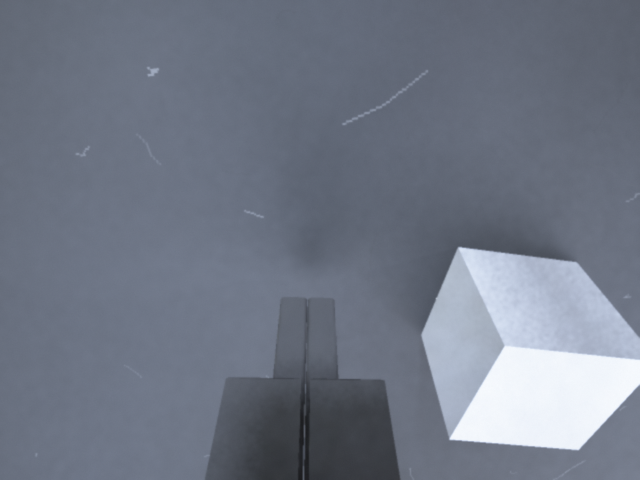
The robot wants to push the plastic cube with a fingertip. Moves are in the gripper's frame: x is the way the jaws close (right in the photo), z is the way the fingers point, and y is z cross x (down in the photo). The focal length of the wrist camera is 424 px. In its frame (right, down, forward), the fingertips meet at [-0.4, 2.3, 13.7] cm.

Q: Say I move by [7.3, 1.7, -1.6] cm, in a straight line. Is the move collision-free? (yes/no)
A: no

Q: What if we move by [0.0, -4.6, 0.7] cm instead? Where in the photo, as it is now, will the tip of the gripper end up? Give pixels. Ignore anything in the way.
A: [310, 171]
